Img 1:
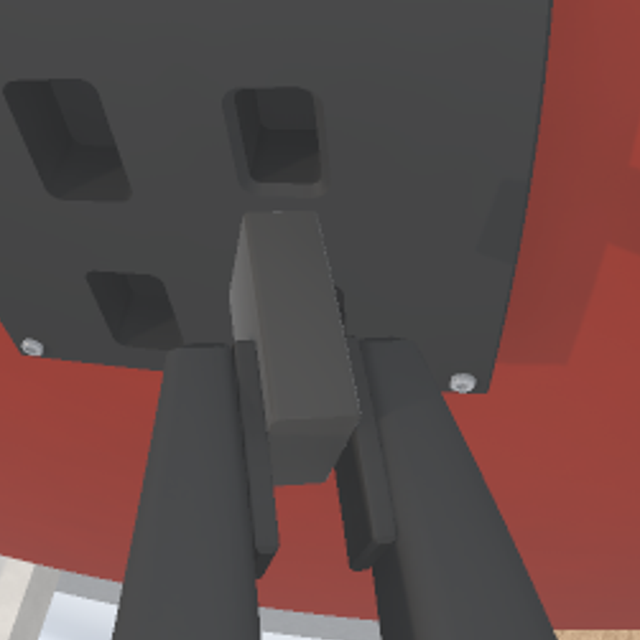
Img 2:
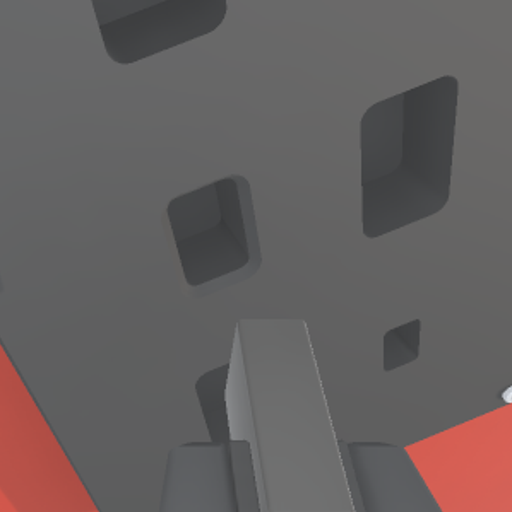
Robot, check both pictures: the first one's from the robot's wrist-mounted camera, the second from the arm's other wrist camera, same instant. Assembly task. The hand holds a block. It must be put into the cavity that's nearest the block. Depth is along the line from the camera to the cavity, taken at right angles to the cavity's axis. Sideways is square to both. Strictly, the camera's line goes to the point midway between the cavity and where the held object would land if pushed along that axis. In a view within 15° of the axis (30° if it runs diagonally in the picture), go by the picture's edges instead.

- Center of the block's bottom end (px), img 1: (270, 256)
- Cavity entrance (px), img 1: (278, 145)
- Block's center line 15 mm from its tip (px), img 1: (289, 368)
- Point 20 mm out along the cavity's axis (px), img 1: (254, 262)
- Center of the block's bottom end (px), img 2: (262, 359)
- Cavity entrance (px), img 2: (213, 240)
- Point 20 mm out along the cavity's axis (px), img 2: (274, 332)
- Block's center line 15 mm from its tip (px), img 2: (282, 464)
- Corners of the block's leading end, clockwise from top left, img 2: (237, 318), (305, 318), (285, 396), (224, 396)
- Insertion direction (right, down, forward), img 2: [-0.28, -0.62, 0.73]
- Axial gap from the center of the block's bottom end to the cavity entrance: 21.1 mm
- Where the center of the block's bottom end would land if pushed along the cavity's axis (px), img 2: (201, 259)
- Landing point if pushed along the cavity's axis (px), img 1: (293, 130)

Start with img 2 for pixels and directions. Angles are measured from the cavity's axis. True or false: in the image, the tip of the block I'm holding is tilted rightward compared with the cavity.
True

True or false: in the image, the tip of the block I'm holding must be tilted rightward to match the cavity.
False

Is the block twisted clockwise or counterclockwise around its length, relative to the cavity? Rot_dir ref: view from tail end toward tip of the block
Clockwise

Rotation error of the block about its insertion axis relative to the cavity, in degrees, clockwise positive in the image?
+15

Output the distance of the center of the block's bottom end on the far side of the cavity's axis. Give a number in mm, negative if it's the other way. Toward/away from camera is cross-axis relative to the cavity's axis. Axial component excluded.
2.0

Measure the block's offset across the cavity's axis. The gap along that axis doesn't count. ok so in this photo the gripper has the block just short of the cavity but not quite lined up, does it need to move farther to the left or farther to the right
farther to the right

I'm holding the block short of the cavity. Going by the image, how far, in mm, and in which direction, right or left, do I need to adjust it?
3.0 mm, right
